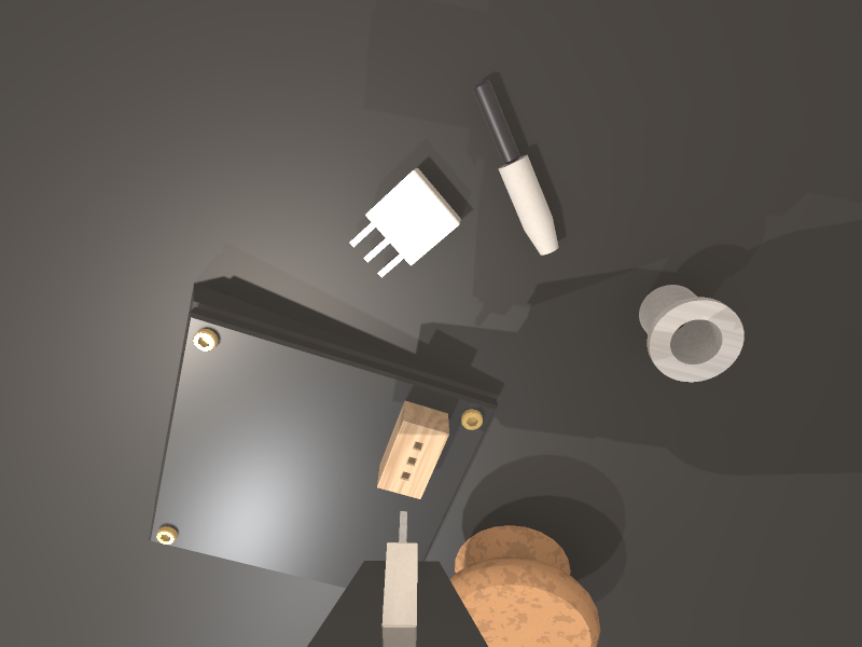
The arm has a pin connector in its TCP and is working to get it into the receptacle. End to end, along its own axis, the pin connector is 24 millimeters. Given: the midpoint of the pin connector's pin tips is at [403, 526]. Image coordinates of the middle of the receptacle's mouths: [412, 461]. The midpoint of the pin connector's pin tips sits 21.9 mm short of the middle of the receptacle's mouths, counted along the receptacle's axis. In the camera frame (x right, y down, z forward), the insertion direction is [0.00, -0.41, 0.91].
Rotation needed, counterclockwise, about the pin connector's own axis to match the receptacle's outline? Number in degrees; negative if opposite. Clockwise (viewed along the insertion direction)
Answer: -18
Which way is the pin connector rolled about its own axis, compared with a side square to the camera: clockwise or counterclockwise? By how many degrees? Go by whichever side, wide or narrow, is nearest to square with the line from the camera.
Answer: Counterclockwise, 1°
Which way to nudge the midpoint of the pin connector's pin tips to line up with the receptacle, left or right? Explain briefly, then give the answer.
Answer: Leading end at [403, 526], receptacle at [412, 461]
Gap along the axis ≈ 21.9 mm
Pushed straight in, it lands at [407, 462]
Its miss has a component of 4.6 px left
Scale that way ≈ 3.86 px/mm
Offset = 4.6 / 3.86 = 1.2 mm
=> Right
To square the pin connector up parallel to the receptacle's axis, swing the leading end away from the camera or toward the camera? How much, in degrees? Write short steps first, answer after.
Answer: If it were straight, the pin connector would be seen about 45° from end-on
It's seen about 58° from end-on
Its rear end leans 58 - 45 = 13° away from the camera, so its leading end points toward the camera
=> Away, 13°
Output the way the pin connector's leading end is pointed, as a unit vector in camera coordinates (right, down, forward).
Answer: [-0.01, -0.61, 0.80]
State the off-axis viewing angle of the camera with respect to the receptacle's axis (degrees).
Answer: 39°
